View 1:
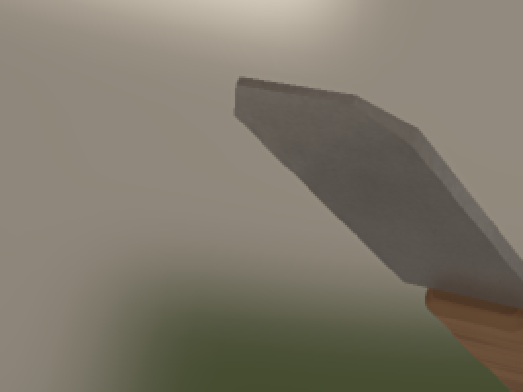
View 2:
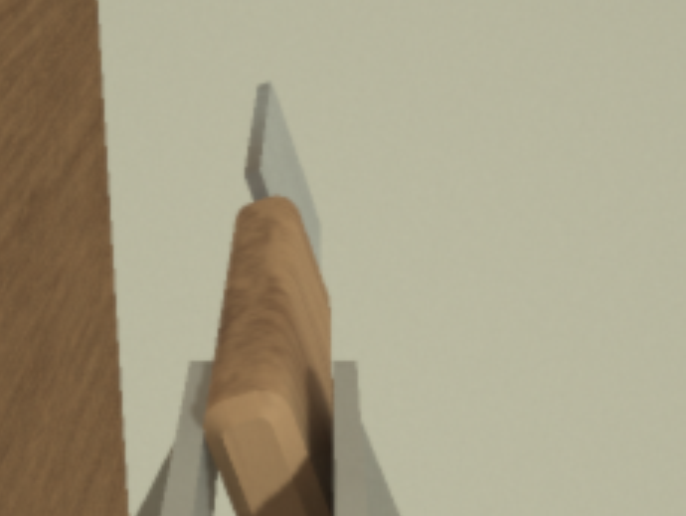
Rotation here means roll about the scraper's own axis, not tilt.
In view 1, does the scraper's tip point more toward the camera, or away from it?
Toward

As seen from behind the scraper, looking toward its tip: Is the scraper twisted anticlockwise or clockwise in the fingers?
Anticlockwise

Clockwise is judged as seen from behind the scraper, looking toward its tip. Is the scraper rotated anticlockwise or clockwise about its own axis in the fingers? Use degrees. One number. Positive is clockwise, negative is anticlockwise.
-19
